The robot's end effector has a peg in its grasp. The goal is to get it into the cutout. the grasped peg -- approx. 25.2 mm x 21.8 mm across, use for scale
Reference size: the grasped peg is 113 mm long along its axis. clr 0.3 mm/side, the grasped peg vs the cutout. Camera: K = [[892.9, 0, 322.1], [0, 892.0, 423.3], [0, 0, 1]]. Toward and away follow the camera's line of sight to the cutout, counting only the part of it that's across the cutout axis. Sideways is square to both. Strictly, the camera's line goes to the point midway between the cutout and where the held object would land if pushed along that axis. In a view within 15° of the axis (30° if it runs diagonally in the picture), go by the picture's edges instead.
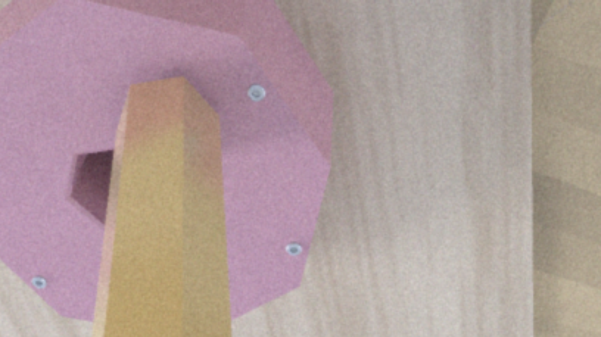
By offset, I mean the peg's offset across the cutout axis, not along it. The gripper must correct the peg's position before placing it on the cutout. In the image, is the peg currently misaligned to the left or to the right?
To the right
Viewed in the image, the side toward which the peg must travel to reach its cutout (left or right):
Left
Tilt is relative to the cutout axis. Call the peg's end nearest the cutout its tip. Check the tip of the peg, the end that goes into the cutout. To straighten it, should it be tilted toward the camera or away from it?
Toward the camera
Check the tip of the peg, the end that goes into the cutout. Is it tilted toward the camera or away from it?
Away from it
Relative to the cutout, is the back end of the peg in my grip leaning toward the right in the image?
Yes
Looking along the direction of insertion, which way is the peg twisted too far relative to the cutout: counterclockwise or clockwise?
clockwise
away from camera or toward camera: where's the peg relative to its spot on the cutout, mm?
toward camera, 26.1 mm
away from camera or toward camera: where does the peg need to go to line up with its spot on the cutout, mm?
away from camera, 26.1 mm
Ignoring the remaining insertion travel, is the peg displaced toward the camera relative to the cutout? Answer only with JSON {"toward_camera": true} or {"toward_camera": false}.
{"toward_camera": true}
